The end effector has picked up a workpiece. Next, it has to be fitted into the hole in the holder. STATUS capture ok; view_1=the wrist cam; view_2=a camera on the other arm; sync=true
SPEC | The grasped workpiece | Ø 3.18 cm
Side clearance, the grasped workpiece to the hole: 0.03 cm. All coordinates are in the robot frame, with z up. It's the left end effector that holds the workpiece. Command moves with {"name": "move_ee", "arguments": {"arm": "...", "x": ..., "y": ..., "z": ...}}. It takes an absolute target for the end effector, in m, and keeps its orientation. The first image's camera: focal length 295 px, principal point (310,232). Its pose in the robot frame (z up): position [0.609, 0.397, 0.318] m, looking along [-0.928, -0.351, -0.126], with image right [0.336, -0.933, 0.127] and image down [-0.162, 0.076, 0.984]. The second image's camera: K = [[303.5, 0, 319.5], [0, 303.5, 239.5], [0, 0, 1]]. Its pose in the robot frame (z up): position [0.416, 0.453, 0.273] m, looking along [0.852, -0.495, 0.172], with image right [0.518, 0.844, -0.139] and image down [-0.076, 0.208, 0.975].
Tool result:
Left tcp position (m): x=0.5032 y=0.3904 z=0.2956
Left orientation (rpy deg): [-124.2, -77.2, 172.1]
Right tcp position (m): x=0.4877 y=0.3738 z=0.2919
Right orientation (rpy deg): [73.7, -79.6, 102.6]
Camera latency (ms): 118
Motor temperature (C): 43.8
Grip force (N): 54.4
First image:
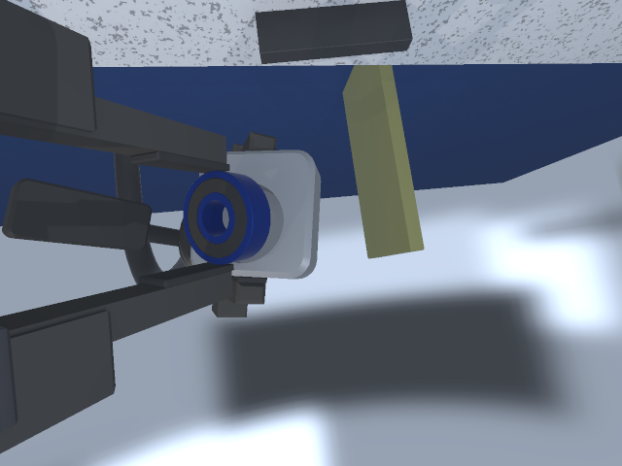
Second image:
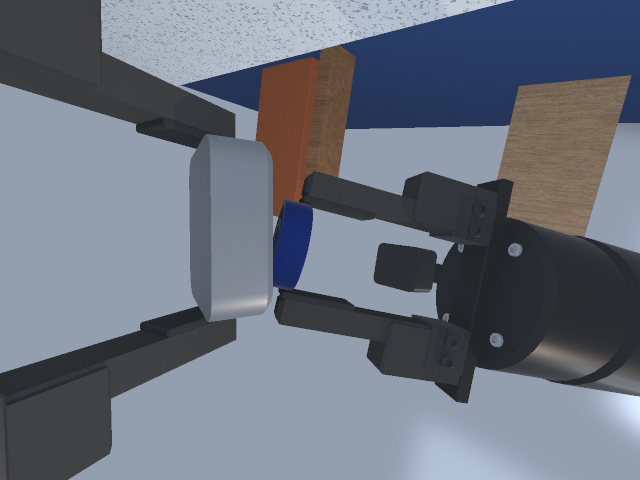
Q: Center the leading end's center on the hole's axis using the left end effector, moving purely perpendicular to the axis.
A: {"name": "move_ee", "arguments": {"arm": "left", "x": 0.5032, "y": 0.3904, "z": 0.2956}}
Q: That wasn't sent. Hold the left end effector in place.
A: {"name": "move_ee", "arguments": {"arm": "left", "x": 0.5032, "y": 0.3904, "z": 0.2956}}
